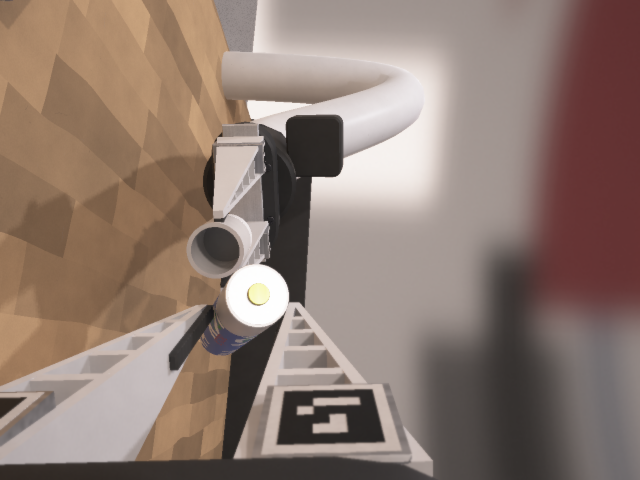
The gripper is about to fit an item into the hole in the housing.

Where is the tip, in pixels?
x=221, y=332
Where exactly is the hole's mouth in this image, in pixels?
x=215, y=250
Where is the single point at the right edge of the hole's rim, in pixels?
x=239, y=250
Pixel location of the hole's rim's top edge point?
x=214, y=227
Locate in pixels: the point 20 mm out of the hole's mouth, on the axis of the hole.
x=205, y=261
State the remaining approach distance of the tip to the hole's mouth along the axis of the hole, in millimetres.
Can't tell exactly from nearly end-on: about 0 to 18 mm. A look from the side would settle it.
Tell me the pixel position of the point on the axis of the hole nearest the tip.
x=211, y=255
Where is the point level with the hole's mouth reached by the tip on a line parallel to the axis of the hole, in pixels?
x=225, y=324
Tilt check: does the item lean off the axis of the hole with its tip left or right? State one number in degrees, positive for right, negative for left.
-18
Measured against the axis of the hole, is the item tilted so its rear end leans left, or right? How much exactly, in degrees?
right, 18°
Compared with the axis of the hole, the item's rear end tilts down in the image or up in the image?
up
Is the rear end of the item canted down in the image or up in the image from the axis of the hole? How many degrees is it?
up, 29°
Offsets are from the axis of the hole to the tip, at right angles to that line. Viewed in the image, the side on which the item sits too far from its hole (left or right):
Right
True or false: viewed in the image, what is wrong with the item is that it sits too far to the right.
True
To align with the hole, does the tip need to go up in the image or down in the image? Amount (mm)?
up, 31.9 mm
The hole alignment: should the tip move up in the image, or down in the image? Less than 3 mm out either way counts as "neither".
up
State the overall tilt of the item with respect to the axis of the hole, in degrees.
35°
